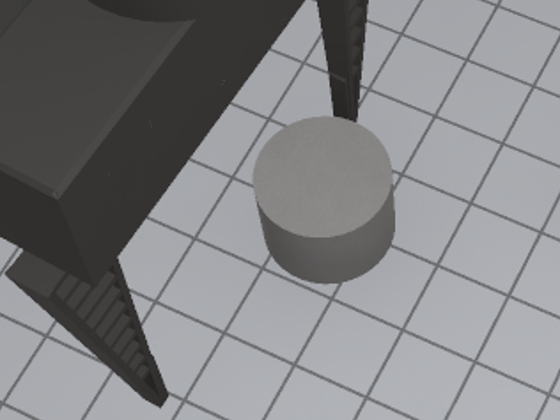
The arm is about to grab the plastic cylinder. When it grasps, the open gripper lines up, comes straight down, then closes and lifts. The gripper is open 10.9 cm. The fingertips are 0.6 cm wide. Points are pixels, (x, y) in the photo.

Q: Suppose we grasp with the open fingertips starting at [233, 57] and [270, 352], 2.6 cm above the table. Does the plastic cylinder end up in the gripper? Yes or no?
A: No
